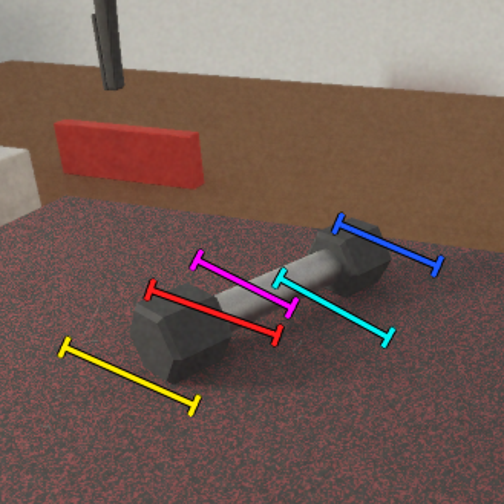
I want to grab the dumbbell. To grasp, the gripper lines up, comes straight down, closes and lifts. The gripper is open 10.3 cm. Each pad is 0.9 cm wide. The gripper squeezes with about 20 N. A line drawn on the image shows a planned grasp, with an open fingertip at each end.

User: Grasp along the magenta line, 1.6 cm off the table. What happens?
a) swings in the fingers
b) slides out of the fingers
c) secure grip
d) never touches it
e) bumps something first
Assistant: c
